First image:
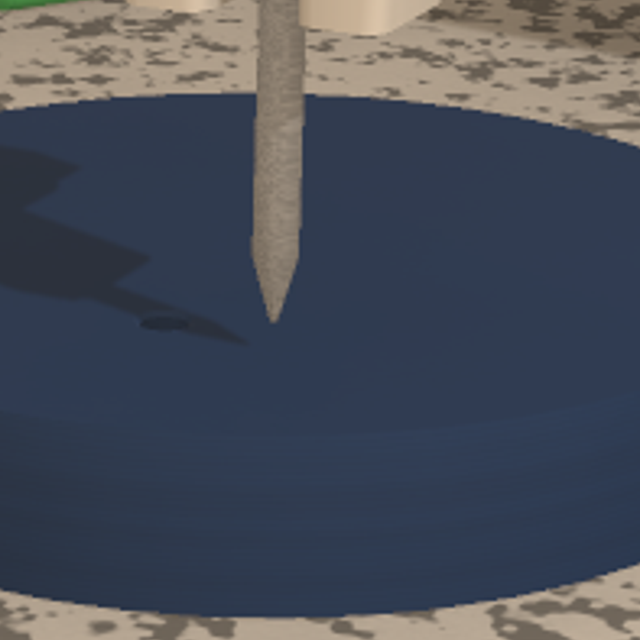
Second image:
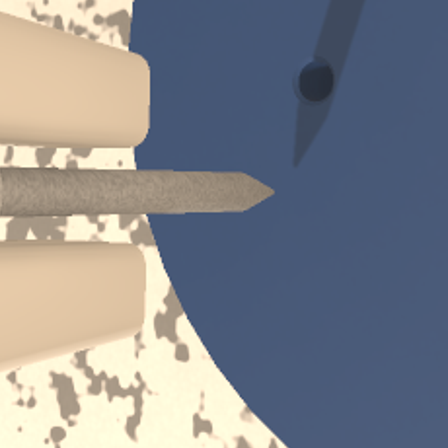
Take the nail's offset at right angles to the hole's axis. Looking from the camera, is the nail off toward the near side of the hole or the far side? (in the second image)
Far side
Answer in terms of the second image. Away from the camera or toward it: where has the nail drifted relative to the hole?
Away from it
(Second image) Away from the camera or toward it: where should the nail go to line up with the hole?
Toward it
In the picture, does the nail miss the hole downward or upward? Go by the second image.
It misses downward in the picture.
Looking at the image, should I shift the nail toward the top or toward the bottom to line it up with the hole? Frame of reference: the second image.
Shift it toward the top of the image.
